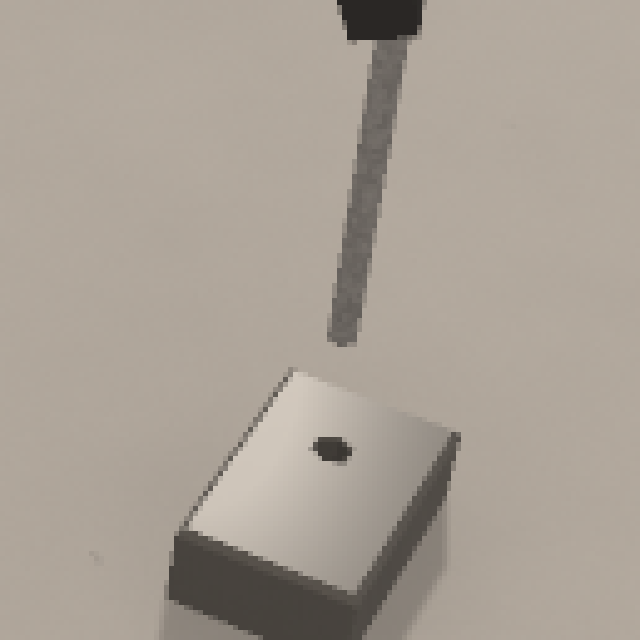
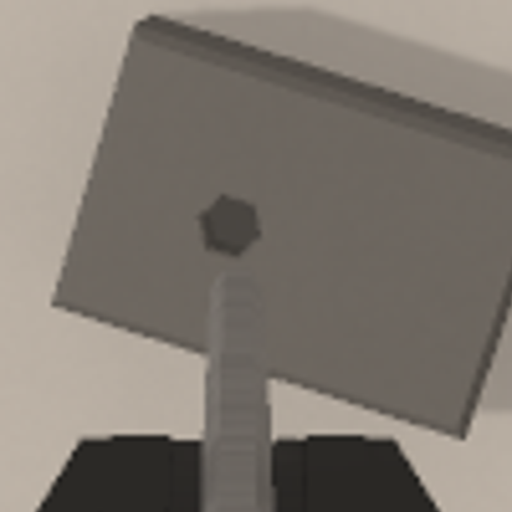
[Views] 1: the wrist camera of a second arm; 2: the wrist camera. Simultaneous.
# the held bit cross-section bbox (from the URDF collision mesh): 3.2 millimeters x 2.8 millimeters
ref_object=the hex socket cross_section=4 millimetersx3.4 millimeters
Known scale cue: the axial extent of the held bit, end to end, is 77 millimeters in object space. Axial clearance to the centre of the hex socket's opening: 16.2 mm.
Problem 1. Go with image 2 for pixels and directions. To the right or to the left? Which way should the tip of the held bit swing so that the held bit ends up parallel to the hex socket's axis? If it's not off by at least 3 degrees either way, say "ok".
Right
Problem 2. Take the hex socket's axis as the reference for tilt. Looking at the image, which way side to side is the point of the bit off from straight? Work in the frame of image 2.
Left
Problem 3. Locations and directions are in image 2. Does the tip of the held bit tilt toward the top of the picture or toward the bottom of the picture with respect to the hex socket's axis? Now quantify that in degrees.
Up, 1.6 degrees
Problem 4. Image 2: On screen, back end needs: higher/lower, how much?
Higher, 1.6°
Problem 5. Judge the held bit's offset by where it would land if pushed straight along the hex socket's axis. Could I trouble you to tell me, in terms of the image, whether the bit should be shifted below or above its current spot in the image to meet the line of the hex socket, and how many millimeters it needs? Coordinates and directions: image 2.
Above, 1 mm
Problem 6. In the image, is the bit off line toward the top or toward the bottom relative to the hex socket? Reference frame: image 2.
Toward the bottom
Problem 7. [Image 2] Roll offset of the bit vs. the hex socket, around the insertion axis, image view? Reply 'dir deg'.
ccw 17.3
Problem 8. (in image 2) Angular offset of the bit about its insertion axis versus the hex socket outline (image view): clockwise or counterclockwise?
counterclockwise
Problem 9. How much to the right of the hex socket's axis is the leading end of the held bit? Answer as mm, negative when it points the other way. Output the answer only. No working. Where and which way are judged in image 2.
2
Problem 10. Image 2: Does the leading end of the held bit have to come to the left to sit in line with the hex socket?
Yes
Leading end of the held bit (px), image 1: [342, 337]
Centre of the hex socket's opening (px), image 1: [332, 449]
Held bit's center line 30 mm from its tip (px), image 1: [382, 96]
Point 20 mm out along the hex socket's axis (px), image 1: [364, 294]
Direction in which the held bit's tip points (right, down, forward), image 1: [0.01, 0.65, 0.76]
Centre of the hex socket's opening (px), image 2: [231, 227]
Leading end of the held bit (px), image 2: [237, 290]
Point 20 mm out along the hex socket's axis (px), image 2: [193, 278]
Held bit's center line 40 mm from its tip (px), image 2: [237, 465]
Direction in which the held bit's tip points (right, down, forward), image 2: [0.01, -0.29, 0.96]
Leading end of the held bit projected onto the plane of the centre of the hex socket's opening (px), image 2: [263, 247]
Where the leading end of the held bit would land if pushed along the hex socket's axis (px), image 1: [317, 460]
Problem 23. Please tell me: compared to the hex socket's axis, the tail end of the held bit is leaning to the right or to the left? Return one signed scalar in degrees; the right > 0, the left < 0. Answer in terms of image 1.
-1.3
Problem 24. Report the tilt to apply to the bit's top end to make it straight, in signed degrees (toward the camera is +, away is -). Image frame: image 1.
-6.2°
